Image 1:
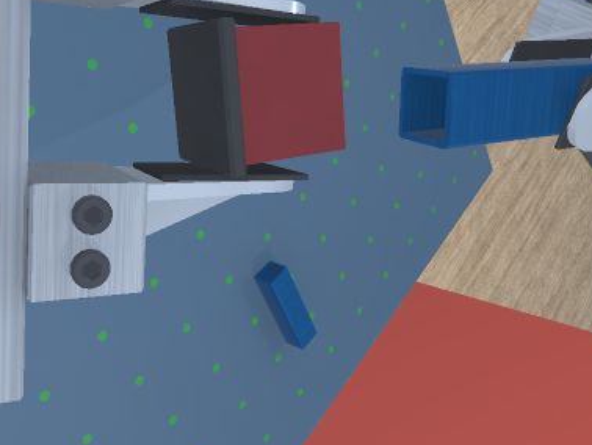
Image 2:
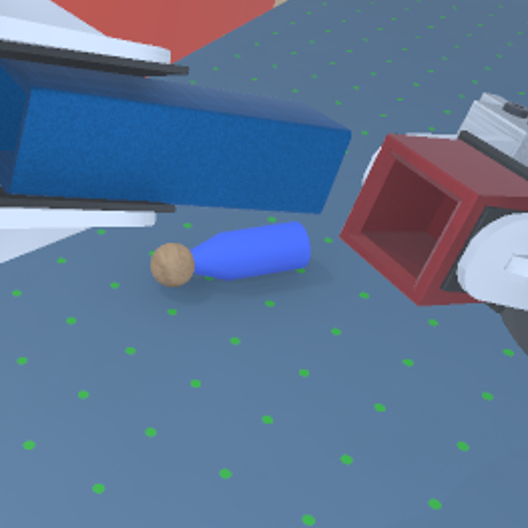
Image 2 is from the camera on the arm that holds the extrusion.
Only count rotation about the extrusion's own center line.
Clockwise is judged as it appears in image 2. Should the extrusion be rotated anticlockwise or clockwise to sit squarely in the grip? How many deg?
19° anticlockwise
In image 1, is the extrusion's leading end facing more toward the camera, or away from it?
Toward
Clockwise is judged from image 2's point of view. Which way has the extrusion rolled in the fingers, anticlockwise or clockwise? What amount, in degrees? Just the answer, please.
19° clockwise
